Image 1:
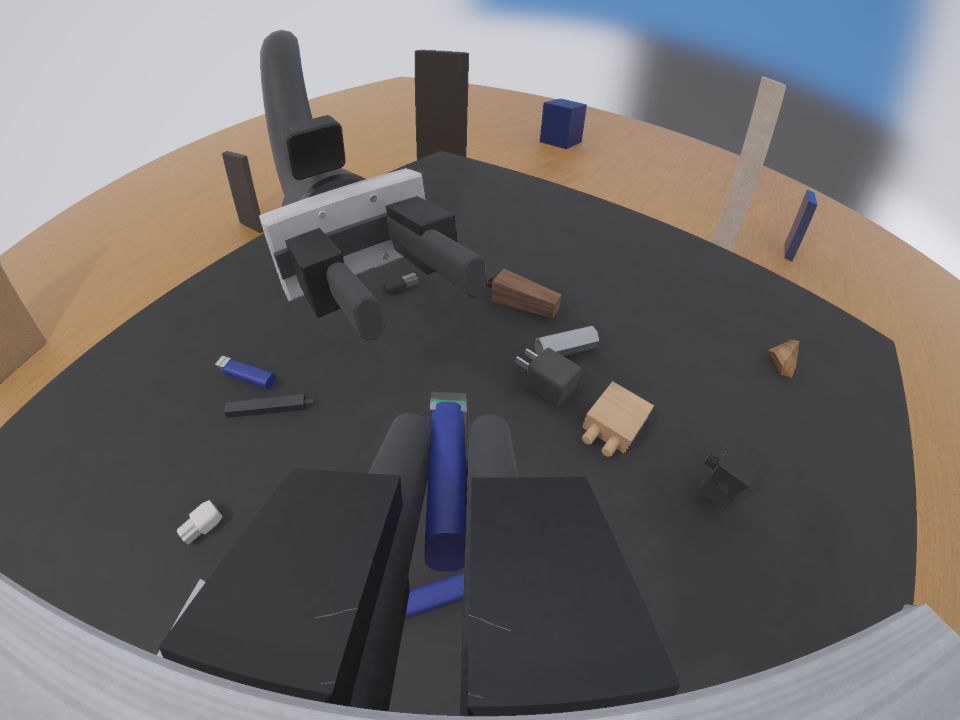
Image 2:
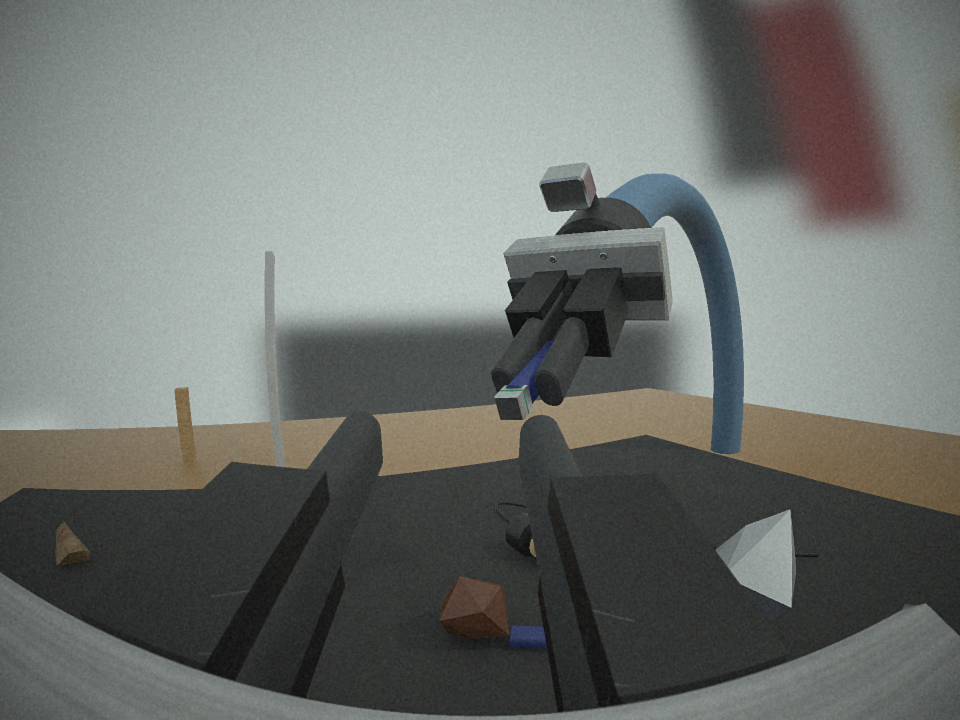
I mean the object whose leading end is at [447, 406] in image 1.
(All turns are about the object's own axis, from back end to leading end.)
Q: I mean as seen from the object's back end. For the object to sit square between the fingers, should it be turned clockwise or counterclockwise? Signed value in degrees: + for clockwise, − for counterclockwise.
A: -4
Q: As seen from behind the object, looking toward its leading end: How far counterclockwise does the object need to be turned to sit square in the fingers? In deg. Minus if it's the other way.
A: 4
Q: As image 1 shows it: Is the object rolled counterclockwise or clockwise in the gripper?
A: clockwise
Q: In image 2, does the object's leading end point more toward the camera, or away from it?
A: toward
